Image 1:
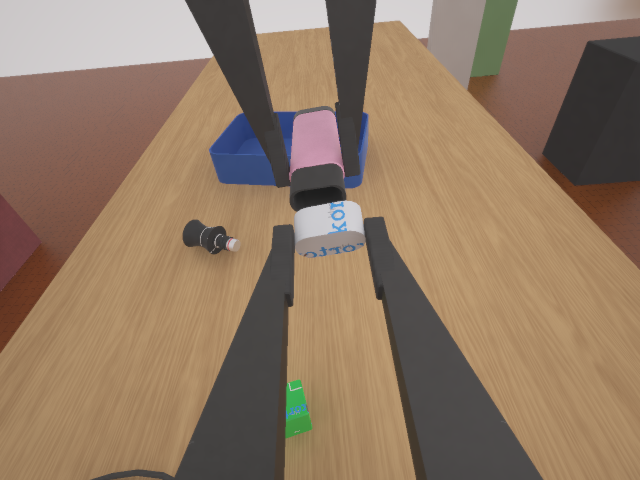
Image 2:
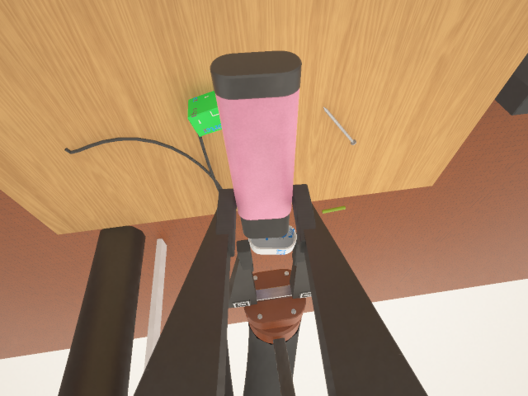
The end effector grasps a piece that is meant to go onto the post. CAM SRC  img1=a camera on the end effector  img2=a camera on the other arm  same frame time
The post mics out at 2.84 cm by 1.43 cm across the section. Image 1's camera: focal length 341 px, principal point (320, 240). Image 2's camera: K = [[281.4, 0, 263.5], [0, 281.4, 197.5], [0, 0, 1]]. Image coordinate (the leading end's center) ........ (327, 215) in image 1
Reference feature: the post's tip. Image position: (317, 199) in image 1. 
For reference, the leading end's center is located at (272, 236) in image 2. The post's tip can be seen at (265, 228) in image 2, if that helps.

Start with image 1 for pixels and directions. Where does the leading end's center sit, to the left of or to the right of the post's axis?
Right

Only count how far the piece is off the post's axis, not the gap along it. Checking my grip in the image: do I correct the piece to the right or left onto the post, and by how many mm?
Left, 4 mm

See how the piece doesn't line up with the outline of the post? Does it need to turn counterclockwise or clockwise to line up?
clockwise

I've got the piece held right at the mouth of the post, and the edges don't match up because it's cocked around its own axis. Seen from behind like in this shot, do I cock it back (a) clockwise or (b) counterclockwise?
a

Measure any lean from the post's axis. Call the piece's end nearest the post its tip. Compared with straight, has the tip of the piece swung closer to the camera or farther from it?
closer
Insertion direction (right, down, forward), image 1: [-0.03, -0.66, 0.75]

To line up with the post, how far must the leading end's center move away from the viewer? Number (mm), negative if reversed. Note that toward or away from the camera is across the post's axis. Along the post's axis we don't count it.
-1

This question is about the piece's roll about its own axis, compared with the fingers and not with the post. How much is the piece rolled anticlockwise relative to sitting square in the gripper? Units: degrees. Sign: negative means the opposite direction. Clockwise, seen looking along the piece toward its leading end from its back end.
+9
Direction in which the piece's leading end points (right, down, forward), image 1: [-0.06, -0.84, 0.54]
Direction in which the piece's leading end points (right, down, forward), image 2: [-0.01, -0.38, -0.93]
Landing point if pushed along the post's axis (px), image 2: (272, 226)

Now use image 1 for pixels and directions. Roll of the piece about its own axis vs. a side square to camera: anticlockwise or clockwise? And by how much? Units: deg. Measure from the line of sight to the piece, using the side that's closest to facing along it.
Anticlockwise, 8°
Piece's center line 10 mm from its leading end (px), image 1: (329, 232)
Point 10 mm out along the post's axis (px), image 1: (318, 211)
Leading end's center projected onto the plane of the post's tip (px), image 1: (326, 200)
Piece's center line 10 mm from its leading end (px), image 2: (272, 239)
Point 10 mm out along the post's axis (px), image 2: (266, 236)
